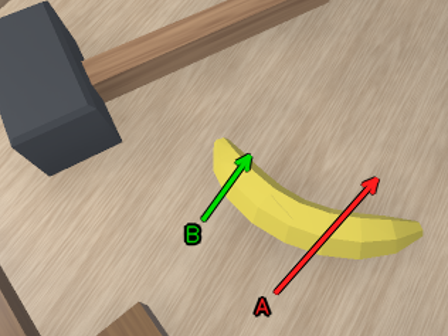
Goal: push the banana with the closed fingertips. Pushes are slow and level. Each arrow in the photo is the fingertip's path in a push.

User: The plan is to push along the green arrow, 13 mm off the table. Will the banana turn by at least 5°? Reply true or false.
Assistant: true
